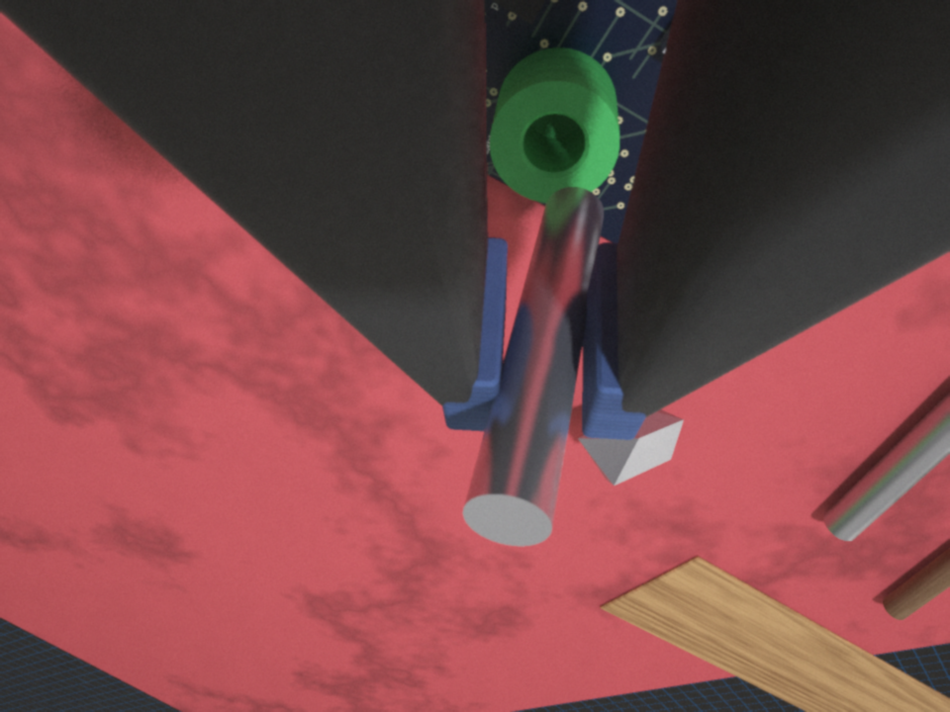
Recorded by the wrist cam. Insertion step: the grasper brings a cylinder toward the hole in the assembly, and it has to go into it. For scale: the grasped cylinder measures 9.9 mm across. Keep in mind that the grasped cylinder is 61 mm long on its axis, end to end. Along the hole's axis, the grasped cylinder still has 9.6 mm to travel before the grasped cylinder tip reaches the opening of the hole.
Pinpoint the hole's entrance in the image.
(553, 145)

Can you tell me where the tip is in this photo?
(574, 212)

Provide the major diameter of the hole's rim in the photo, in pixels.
63 px

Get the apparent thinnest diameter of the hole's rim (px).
58 px

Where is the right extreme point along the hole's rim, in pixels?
(585, 146)

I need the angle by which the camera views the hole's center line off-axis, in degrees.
25°

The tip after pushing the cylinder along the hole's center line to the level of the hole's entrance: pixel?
(574, 184)

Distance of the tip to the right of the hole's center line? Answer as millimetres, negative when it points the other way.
3.8

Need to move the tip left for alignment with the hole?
yes

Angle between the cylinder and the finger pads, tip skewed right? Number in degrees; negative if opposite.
8

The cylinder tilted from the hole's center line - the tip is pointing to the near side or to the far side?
near side

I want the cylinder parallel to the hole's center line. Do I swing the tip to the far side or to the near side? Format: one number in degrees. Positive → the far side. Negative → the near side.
3

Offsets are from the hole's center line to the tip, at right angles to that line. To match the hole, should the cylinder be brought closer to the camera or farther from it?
Closer

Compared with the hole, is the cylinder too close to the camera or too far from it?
Too far

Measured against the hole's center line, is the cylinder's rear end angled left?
yes
